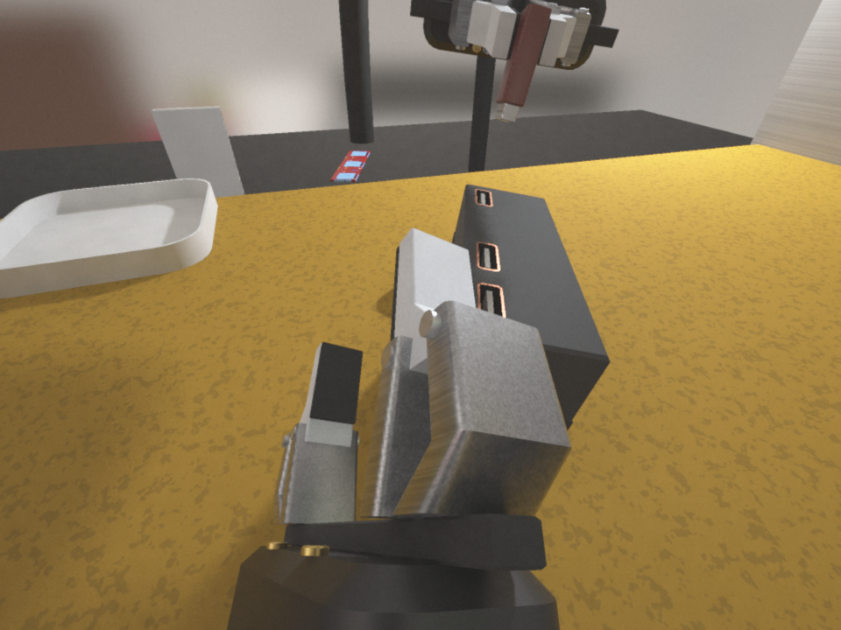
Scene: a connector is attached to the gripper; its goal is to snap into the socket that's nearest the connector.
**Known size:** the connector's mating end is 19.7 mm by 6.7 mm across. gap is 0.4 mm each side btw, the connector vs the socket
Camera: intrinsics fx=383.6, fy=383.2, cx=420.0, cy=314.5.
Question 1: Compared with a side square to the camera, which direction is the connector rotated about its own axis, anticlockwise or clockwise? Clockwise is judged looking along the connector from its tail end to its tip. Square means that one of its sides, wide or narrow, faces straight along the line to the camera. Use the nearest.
anticlockwise
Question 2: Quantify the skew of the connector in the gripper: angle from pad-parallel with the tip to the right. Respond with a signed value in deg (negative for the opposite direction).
-5
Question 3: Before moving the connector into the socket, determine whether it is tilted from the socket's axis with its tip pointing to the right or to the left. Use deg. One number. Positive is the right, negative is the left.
-1
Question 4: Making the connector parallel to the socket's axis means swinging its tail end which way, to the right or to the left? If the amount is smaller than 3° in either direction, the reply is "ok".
ok
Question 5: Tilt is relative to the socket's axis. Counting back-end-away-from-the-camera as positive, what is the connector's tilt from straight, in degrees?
11 degrees
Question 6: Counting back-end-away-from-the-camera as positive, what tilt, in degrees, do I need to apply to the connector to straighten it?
-11 degrees
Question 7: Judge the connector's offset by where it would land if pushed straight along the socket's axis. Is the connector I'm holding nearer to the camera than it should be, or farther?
It's nearer than it should be.
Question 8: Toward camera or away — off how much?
3 mm toward the camera.
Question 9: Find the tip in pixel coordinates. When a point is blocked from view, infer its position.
(504, 120)
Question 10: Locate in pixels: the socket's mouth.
(483, 197)
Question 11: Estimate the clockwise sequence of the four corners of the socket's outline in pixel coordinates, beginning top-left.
(476, 189), (489, 191), (491, 206), (477, 203)
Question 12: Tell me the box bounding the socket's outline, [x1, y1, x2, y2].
[476, 189, 491, 206]
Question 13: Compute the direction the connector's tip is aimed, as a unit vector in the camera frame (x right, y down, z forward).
[-0.21, 0.86, 0.46]
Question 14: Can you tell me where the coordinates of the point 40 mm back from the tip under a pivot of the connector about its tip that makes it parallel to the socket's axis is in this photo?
(532, 13)
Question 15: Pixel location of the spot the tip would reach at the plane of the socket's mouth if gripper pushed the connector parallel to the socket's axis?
(483, 199)
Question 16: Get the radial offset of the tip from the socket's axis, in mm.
3 mm
